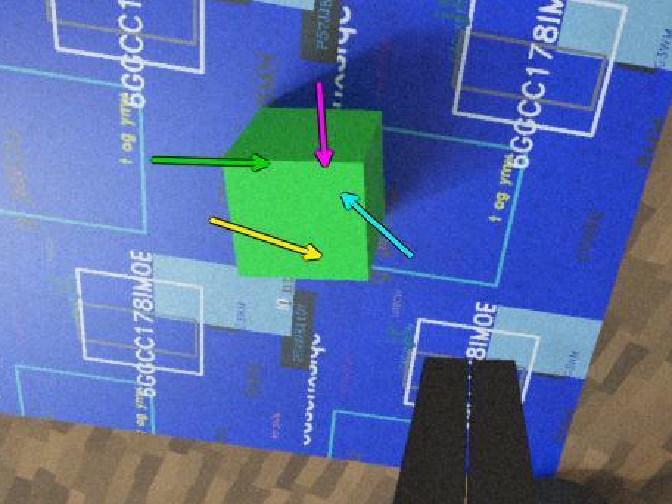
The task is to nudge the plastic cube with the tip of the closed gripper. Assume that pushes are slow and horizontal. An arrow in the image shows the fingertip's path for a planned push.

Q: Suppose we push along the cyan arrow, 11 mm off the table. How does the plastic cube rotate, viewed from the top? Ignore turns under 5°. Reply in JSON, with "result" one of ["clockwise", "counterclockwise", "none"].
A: {"result": "none"}
